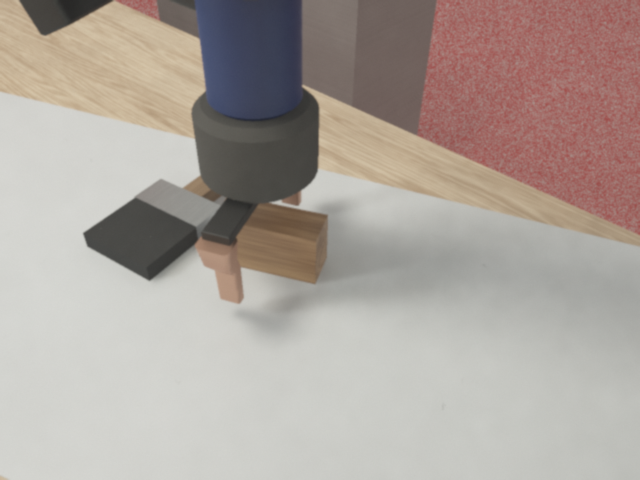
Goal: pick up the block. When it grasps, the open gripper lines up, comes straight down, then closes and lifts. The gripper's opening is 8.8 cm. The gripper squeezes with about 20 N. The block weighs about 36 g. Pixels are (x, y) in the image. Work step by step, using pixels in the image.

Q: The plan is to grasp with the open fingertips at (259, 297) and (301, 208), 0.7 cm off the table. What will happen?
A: Way in: clear.
The fingers overlap it by 2.9 cm from their tips.
Width at the pads: 2.5 cm
Once gripped, the pads press on it head-on.
Weight: about 36 g
Center of mass: (271, 239), 0.5 cm horizontally from the middle of where it's gripped
The pads can hold that.
Answer: It's held firmly, and lifts cleanly.
